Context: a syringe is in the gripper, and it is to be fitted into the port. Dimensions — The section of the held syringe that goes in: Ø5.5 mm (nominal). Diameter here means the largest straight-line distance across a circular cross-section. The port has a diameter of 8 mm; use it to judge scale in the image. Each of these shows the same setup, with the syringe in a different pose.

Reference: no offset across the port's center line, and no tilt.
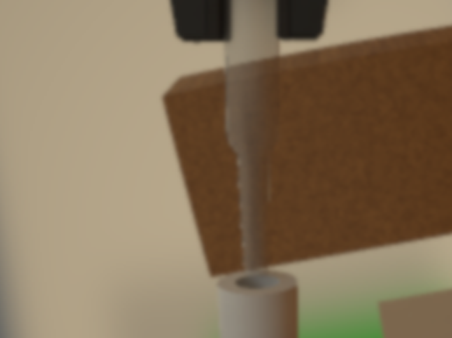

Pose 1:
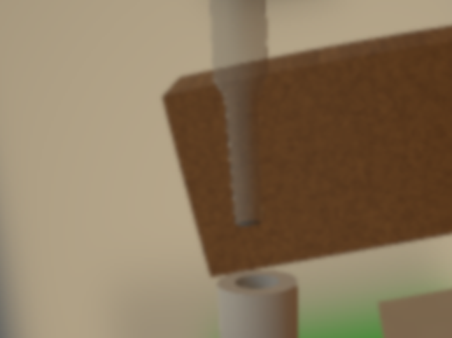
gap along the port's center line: 12 mm

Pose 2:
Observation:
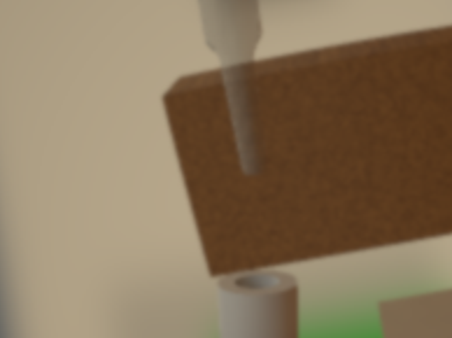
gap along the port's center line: 20 mm

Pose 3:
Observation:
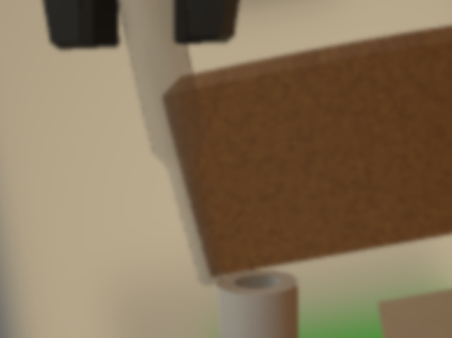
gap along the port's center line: 2 mm

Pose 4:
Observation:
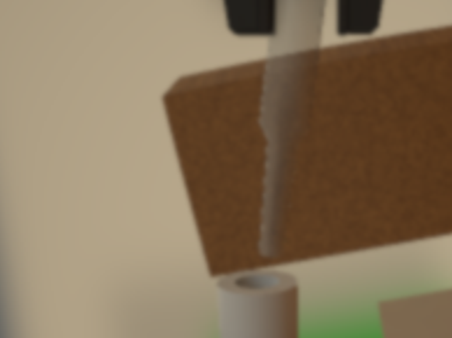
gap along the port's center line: 3 mm

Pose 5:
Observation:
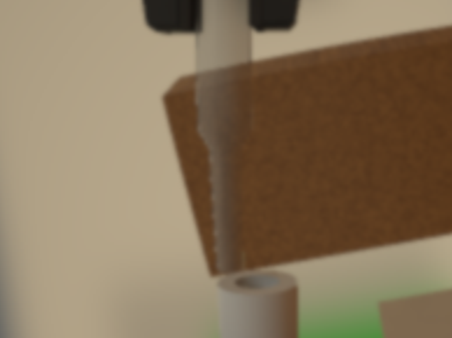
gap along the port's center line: 3 mm

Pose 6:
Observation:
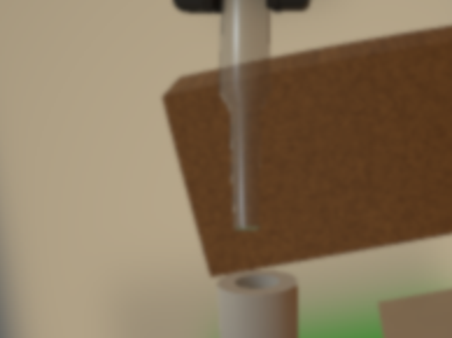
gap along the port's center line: 10 mm

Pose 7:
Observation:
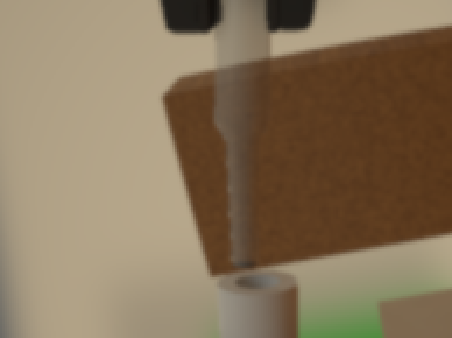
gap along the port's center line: 4 mm
